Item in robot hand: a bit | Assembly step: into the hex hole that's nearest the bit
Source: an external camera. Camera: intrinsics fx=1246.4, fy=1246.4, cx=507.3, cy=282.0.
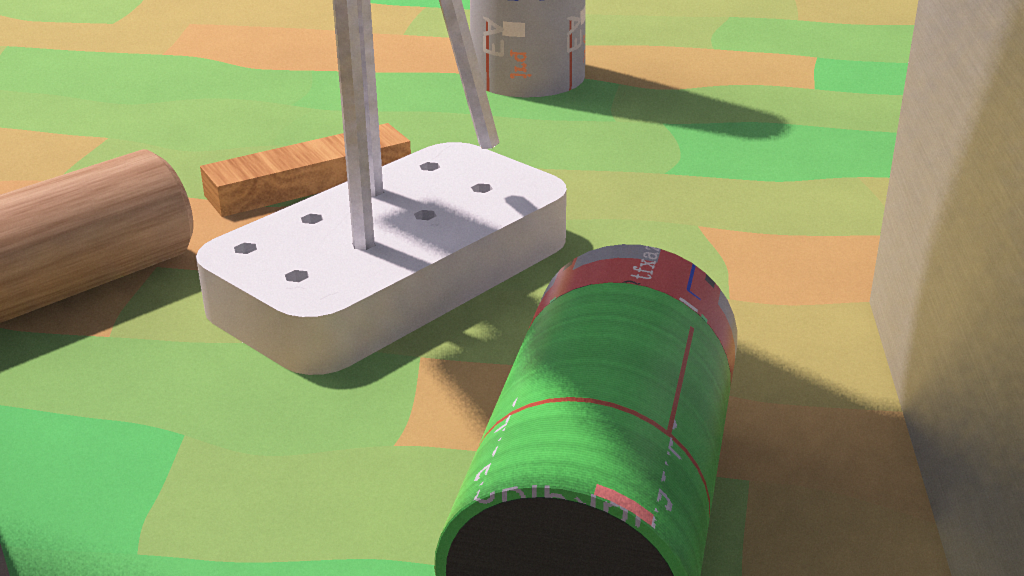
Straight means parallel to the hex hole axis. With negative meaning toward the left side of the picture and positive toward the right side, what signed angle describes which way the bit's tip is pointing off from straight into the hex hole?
+12°

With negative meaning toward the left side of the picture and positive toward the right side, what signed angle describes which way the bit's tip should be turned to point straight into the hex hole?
-12°

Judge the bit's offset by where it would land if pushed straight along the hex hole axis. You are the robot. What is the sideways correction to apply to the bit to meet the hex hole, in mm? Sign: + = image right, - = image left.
-1.8 mm

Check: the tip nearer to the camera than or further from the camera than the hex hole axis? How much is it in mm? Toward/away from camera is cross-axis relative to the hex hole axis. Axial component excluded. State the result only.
1.7 mm nearer

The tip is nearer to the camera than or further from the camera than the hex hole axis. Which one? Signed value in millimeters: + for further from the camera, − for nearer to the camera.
-1.7

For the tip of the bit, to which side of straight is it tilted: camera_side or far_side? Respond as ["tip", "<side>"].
["tip", "far_side"]
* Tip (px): (489, 144)
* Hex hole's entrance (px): (481, 188)
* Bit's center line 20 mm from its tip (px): (465, 57)
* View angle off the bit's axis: 61°
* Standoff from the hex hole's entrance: 10.7 mm
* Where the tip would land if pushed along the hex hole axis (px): (490, 191)
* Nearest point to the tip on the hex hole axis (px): (480, 141)
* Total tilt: 14°
